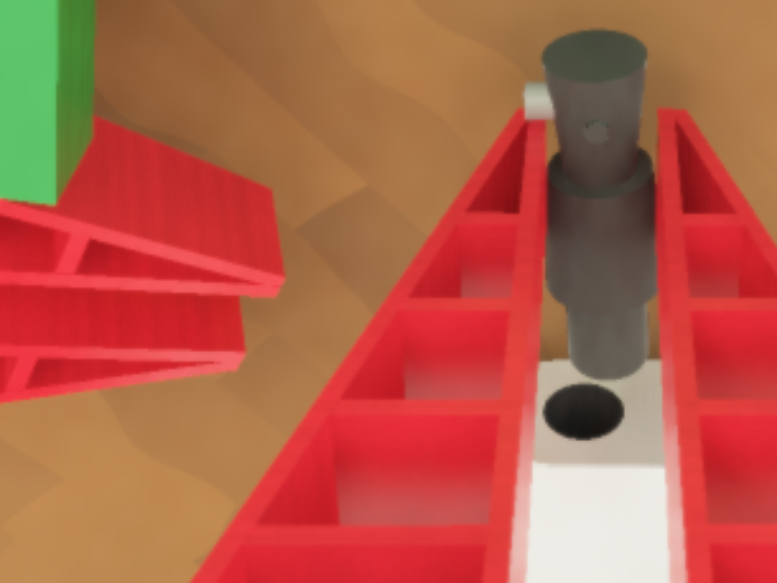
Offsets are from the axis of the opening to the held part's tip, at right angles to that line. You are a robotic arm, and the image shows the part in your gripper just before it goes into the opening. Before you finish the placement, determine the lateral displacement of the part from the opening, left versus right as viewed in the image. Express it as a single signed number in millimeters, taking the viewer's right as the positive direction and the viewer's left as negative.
+4 mm

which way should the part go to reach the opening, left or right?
left

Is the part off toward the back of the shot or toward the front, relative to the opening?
Toward the front

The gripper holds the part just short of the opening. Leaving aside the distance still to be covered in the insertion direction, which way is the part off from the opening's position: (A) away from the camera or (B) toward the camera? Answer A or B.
B

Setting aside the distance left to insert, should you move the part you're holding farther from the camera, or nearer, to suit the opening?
Farther

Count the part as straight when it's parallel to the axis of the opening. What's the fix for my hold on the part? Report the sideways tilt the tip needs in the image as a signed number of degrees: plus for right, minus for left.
-3°

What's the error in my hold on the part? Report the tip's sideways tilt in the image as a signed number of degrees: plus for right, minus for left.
3°

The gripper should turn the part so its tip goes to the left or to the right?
So the tip goes to the left.
